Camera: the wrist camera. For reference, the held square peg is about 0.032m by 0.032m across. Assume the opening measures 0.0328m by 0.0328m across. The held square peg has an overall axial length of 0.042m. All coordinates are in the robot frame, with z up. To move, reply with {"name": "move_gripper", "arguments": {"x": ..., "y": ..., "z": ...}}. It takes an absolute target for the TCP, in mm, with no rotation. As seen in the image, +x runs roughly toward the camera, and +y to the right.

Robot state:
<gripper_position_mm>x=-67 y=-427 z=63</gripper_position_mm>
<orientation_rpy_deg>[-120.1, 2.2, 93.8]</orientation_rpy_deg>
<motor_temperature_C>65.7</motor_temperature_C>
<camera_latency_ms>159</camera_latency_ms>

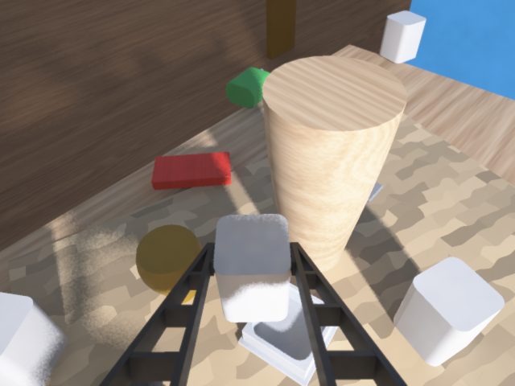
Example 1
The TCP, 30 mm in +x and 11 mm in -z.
{"name": "move_gripper", "arguments": {"x": -37, "y": -427, "z": 52}}
